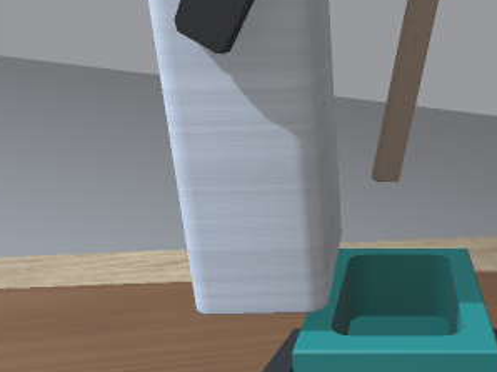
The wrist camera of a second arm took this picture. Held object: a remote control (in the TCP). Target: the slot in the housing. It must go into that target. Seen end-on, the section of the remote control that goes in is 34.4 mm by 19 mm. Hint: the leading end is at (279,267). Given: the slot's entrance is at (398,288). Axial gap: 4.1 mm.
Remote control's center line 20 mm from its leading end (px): (268,149)

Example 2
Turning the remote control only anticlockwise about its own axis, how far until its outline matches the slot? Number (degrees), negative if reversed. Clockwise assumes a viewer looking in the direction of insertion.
-1.8
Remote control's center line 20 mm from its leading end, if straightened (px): (271,148)
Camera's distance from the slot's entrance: 10.1 cm

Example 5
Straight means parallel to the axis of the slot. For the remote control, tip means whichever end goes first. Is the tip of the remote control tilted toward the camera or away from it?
away

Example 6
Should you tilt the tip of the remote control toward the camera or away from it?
toward

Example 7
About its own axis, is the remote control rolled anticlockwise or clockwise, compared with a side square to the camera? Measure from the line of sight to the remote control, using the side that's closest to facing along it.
Clockwise
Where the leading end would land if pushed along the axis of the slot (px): (281,289)

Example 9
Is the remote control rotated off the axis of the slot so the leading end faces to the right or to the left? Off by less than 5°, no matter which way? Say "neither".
neither

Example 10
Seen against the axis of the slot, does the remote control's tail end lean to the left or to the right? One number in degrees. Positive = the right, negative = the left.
-1.1
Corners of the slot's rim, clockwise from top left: (349,254), (448,254), (465,335), (328,335)

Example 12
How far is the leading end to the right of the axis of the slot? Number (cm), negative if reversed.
-1.99

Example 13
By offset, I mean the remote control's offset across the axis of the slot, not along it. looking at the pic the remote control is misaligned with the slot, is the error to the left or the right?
to the left
